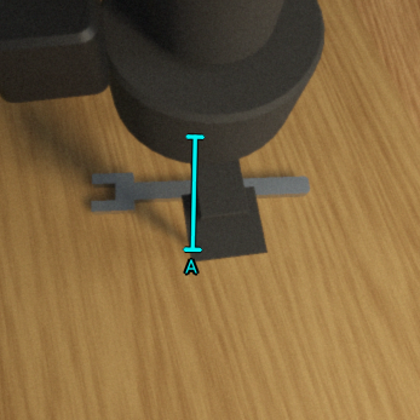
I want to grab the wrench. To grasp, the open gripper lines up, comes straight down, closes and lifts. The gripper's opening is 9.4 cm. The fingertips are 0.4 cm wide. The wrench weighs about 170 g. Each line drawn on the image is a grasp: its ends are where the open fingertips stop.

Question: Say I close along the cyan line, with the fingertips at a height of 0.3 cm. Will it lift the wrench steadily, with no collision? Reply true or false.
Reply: true
